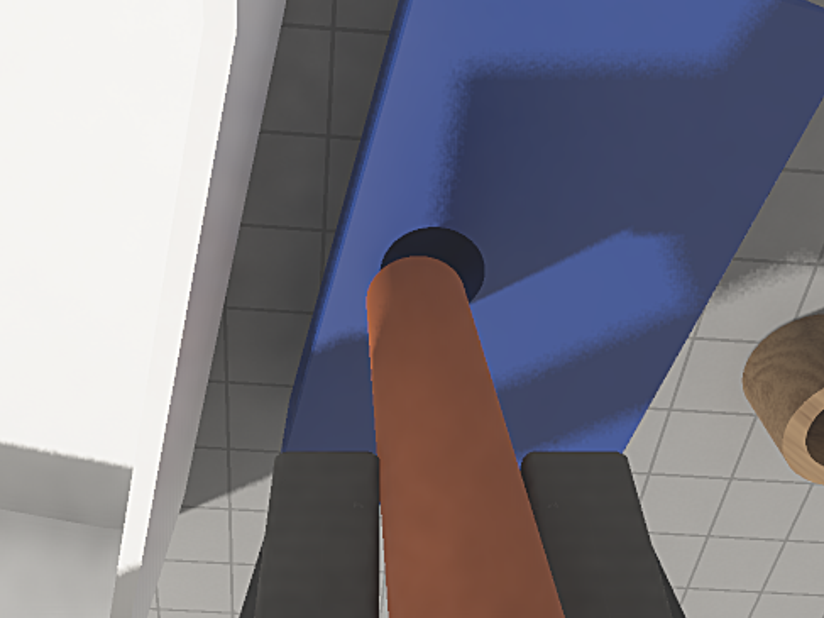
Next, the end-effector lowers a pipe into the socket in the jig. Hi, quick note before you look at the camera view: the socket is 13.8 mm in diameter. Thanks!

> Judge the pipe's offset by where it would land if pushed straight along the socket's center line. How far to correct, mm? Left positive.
-2.4 mm
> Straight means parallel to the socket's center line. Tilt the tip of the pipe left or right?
Right
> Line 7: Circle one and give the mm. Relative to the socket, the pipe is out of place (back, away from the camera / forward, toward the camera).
Back, away from the camera, 1.8 mm
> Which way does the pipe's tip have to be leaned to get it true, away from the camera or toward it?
Toward
